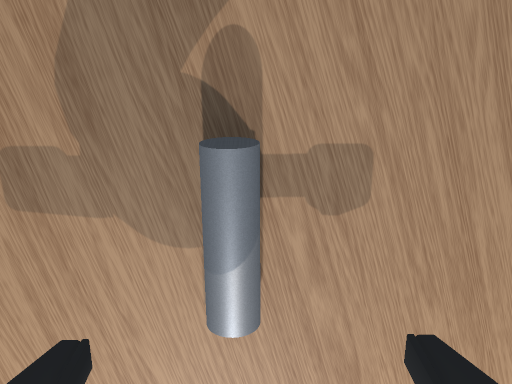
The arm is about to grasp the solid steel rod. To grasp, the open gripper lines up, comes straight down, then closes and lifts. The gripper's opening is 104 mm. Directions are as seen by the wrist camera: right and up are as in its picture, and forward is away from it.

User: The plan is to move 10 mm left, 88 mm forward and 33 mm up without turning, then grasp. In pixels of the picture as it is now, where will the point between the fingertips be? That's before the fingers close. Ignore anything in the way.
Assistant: [232, 228]

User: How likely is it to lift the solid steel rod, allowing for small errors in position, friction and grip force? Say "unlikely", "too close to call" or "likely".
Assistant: likely

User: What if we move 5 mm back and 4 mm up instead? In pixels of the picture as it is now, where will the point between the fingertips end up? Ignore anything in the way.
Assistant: [248, 342]

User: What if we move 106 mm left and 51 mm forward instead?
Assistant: [9, 311]

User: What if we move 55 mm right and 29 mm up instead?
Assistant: [413, 263]

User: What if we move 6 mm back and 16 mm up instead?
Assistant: [248, 306]

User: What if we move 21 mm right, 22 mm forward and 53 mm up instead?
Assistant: [306, 191]
